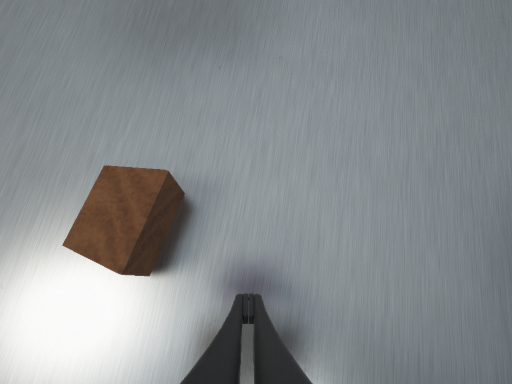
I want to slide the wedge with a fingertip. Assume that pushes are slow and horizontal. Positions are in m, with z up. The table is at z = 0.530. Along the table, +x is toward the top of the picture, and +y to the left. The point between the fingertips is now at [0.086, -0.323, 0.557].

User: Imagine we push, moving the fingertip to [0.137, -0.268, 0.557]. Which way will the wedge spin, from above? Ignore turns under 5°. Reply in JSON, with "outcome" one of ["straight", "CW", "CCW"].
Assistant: {"outcome": "CCW"}

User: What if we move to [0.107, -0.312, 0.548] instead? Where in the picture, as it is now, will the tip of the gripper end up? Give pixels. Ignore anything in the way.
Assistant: [225, 250]
